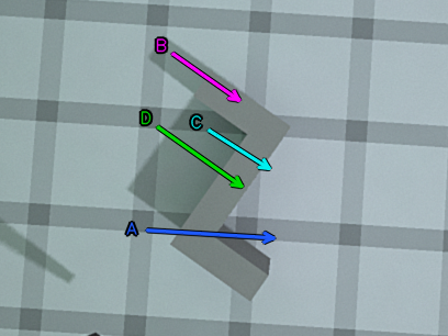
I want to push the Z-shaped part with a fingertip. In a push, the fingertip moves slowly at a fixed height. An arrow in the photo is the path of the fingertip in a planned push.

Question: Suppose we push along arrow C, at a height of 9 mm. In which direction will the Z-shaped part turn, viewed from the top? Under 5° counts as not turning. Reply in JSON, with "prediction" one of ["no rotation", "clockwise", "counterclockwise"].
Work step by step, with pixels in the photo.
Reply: The push goes from (209, 130) to (268, 168).
In the photo, it goes mostly right.
The center of mass is at (234, 182).
The push's line passes above the center of mass.
Pushing right, above the center of mass, turns it clockwise.
Answer: {"prediction": "clockwise"}
